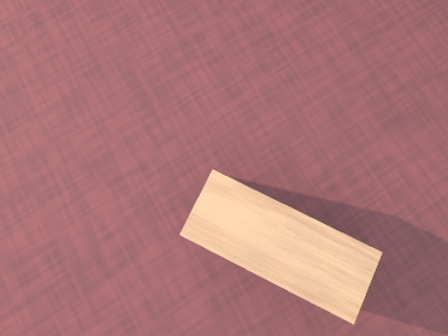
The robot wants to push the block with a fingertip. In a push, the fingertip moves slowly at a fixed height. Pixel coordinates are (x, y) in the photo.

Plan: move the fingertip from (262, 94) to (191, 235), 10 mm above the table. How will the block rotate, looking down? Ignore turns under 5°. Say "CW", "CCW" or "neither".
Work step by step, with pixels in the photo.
In the photo, it goes mostly down.
The center of mass is at (280, 240).
The push's line passes left of the center of mass.
Pushing down, left of the center of mass, turns it counterclockwise.
Answer: CCW
